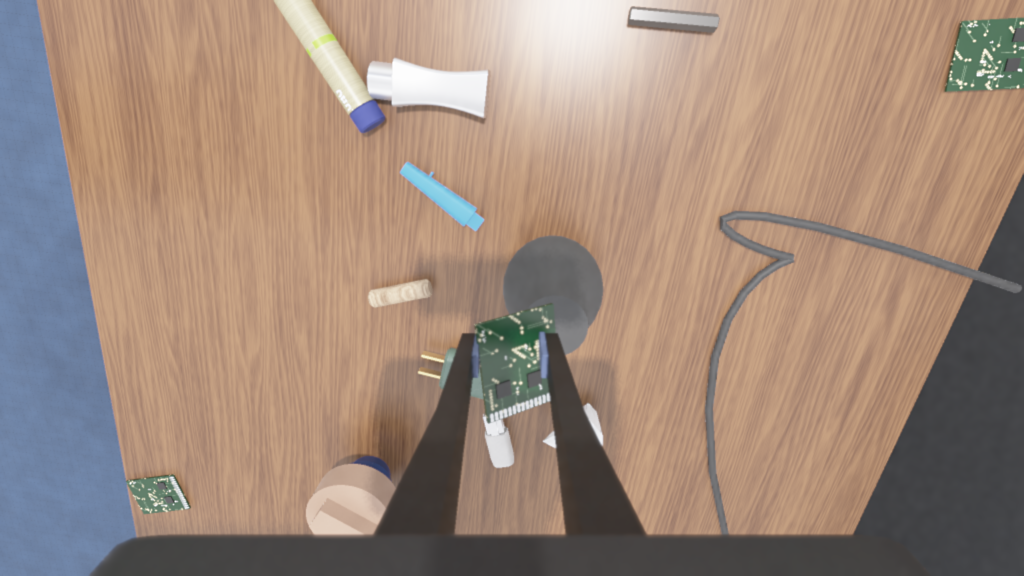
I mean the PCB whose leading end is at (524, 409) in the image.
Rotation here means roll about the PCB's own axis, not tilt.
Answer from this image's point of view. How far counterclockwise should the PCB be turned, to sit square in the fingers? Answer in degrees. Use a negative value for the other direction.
-27.6
